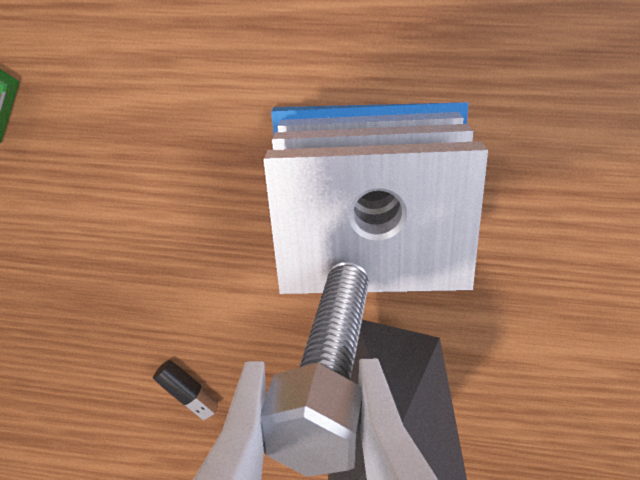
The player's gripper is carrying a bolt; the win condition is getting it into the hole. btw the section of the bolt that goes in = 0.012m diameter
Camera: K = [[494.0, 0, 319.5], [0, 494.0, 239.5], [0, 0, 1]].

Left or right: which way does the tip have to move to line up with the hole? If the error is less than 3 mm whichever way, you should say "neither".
Right
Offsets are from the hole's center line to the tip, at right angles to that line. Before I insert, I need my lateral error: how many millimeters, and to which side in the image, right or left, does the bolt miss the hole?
8.9 mm, left
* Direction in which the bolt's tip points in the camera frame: [0.20, -0.54, 0.82]
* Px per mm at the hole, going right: 3.8
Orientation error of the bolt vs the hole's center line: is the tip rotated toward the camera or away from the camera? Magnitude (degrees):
Toward, 4 deg
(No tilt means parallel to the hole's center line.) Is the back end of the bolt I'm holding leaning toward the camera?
No.
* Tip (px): (348, 278)
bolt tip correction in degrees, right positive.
-9
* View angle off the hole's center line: 26 deg
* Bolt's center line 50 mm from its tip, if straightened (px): (349, 422)
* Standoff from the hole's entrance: 2.3 mm
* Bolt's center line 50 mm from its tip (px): (310, 430)
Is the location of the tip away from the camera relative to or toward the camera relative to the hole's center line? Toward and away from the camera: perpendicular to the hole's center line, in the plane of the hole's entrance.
Away
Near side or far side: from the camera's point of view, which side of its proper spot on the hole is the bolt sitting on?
Far side
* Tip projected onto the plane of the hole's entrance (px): (348, 273)
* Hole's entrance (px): (377, 215)
